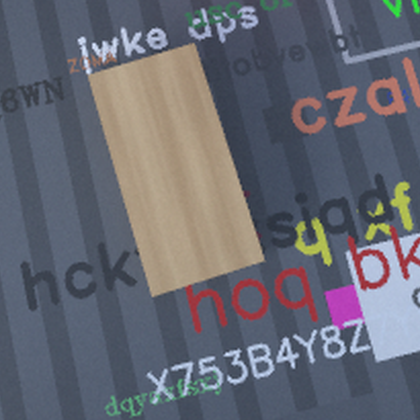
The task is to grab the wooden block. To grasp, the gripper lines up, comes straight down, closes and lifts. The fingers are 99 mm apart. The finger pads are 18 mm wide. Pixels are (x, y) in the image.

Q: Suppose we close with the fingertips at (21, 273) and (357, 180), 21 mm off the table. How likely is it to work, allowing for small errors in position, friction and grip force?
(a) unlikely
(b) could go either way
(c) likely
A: b
